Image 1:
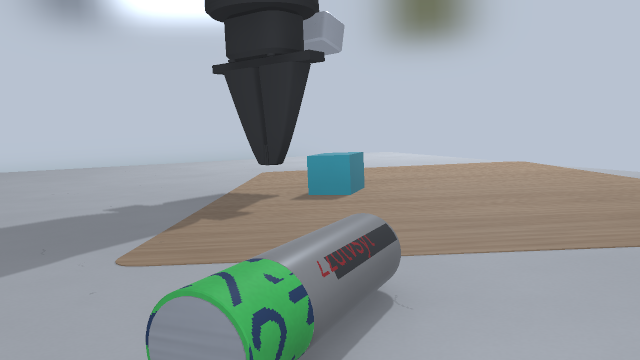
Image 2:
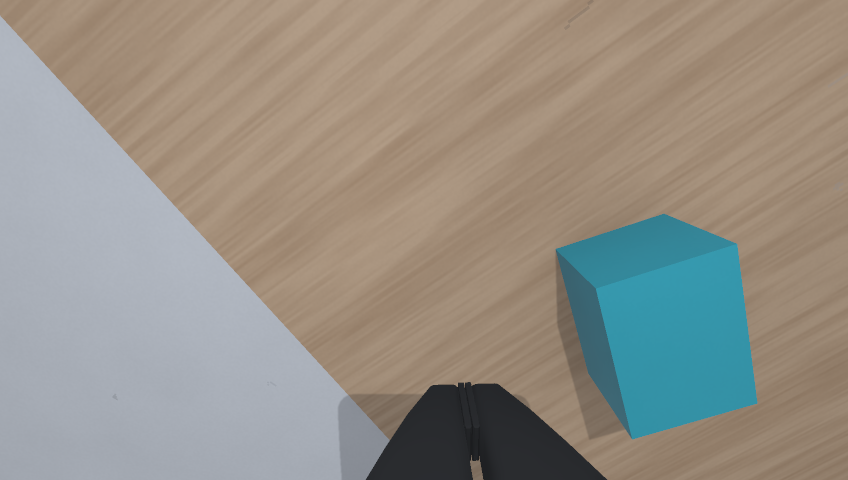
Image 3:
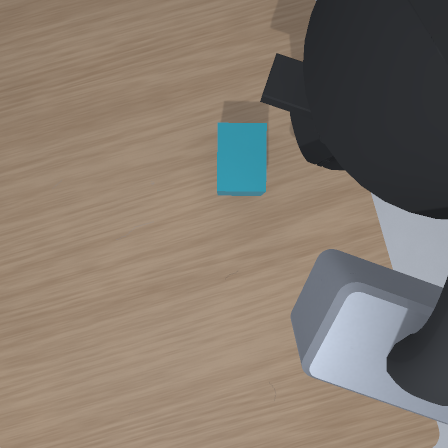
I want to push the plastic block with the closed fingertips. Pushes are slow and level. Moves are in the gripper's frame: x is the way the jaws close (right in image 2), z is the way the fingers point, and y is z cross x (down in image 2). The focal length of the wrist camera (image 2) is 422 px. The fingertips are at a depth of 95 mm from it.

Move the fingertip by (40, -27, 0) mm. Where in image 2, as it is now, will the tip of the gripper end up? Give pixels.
(657, 280)

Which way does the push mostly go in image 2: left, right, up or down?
right

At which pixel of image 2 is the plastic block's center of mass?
(648, 320)

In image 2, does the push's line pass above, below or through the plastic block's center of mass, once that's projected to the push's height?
Above it

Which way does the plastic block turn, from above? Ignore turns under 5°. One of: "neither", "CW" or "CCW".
CW
